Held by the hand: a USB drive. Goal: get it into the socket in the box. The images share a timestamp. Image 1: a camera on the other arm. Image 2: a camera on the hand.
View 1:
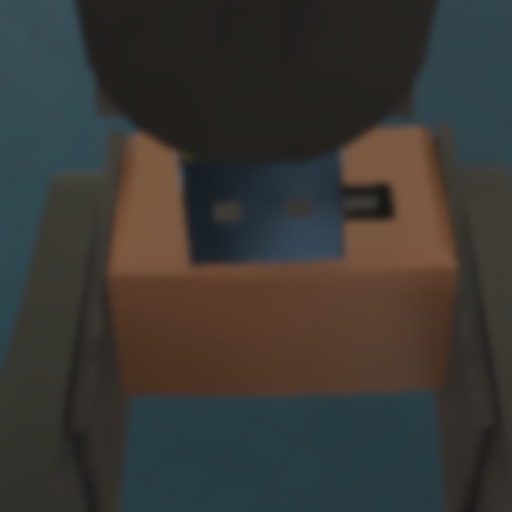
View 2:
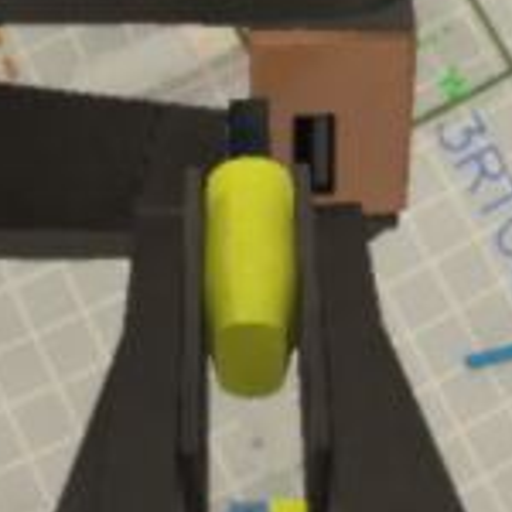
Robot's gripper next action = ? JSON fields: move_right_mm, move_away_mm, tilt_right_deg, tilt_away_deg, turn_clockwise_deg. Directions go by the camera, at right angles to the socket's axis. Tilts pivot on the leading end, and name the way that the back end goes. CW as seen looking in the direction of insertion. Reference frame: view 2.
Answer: {"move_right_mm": 7.1, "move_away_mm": 4.7, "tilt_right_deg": 1, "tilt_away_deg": 2, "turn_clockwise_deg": 0}

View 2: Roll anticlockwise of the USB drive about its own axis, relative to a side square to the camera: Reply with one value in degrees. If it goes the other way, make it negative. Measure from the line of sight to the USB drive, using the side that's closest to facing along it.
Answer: 1
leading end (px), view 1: [266, 246]
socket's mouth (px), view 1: [319, 203]
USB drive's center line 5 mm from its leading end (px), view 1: [263, 197]
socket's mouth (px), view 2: [314, 156]
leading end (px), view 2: [250, 139]
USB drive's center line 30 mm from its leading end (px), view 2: [250, 336]
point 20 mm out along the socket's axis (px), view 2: [324, 282]
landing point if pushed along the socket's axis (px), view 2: [250, 129]
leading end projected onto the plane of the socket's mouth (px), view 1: [267, 263]

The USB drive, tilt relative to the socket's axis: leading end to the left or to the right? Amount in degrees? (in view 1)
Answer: right, 2°
